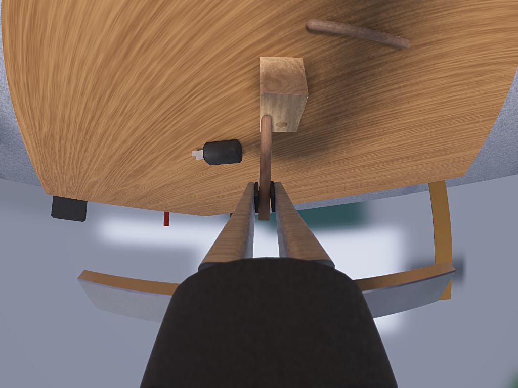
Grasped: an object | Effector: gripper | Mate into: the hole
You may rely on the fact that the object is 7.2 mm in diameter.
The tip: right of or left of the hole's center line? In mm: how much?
left, 10.2 mm
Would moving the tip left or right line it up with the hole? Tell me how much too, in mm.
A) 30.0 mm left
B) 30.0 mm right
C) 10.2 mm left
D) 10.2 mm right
D
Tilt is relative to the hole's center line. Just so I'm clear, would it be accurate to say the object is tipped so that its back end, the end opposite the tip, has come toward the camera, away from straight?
No
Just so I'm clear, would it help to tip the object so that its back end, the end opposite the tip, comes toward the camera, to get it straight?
Yes
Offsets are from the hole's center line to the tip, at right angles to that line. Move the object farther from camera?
Yes
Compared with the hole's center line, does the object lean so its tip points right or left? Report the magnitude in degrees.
right, 3 deg
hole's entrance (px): (281, 125)
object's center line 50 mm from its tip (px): (264, 188)
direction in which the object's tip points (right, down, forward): [0.03, -1.00, 0.08]
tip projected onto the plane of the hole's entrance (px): (266, 111)
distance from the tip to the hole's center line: 22.2 mm
